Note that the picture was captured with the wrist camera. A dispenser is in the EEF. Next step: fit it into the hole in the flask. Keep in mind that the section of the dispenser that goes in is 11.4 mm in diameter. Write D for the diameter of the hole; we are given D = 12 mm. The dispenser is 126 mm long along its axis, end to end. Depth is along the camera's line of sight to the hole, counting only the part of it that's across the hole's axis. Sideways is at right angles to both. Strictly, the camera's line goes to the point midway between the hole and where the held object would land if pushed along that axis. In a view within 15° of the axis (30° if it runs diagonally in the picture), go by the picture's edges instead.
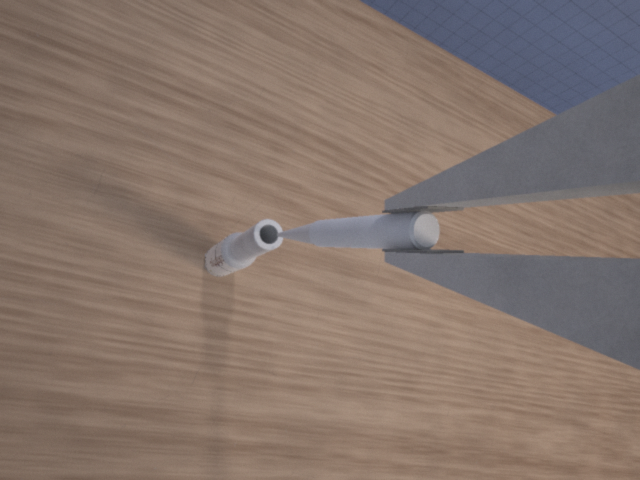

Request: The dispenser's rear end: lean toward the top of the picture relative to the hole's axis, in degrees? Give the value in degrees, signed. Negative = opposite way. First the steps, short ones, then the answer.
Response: Tip at (278, 234)
50 mm back along its center line: (317, 233)
If it were straight, that would be at (316, 215)
The difference has a component of 16.5 px toward the bottom of the picture
At about 2.1 px/mm, that's 16.5 / 2.1 = 7.9 mm
Its rear end leans asin(7.9 / 50) = 9° that way, so its tip points toward the top of the picture
=> -9

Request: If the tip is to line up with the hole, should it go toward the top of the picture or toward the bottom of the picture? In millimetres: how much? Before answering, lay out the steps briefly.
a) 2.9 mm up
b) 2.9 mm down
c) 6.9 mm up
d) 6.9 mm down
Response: Tip at (278, 234), hole at (269, 234)
Gap along the axis ≈ 8.9 mm
Pushed straight in, it lands at (273, 237)
Its miss has a component of 4.8 px toward the bottom of the picture
Scale that way ≈ 1.68 px/mm
Offset = 4.8 / 1.68 = 2.9 mm
=> a

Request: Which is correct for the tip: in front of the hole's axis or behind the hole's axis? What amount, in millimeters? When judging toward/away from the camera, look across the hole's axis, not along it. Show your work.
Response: Tip at (278, 234), hole at (269, 234)
Gap along the axis ≈ 8.9 mm
Pushed straight in, it lands at (273, 237)
Its miss has a component of 2.3 px away from the viewer
Scale that way ≈ 1.55 px/mm
Offset = 2.3 / 1.55 = 1.5 mm
=> behind, 1.5 mm
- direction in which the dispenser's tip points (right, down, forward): [-0.46, 0.00, 0.89]
